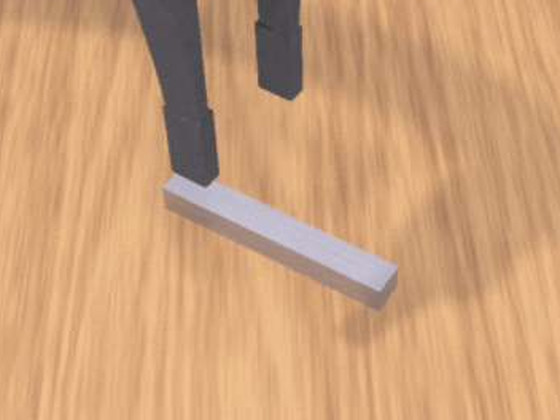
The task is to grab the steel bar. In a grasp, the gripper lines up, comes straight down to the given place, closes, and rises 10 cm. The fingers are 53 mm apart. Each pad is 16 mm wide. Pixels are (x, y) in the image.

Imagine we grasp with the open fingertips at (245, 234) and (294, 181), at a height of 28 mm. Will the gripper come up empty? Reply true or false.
true
